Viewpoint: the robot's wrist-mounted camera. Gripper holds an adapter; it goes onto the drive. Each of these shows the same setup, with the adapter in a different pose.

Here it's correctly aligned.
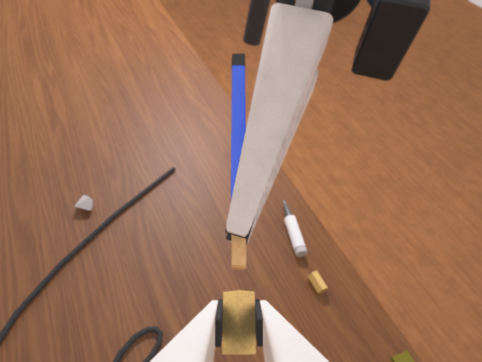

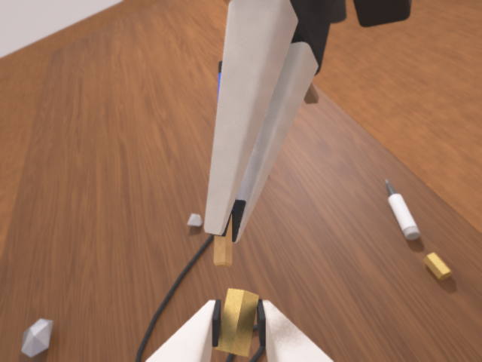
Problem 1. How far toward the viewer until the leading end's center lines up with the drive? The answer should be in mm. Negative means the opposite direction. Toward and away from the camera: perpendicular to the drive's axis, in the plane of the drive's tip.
-7.0
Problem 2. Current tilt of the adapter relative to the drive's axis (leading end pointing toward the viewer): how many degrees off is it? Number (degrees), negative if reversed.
-1
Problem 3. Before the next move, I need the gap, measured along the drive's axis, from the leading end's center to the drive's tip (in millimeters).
13.1 mm

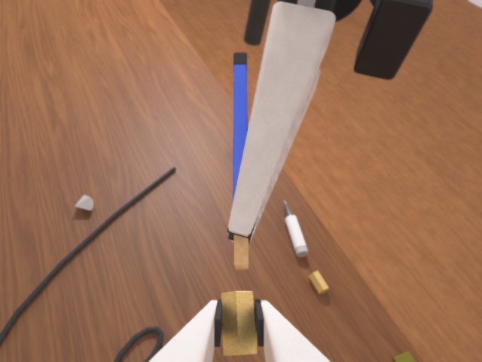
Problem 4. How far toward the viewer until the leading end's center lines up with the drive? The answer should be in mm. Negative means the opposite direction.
1.0
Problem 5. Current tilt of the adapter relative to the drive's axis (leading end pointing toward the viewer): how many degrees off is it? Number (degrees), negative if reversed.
1
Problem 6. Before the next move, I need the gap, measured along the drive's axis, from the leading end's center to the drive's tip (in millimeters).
10.1 mm

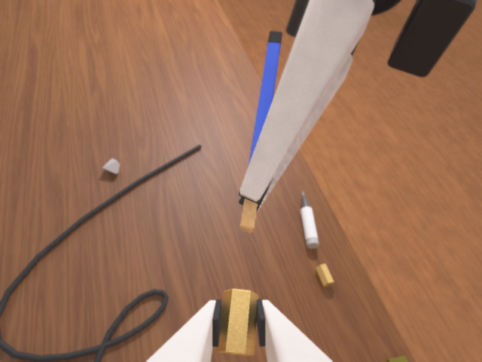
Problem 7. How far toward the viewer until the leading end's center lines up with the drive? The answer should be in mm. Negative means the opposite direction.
0.0
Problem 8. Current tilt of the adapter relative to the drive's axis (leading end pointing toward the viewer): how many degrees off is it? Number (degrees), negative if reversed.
-4
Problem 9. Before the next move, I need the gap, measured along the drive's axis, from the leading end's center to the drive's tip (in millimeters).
27.4 mm
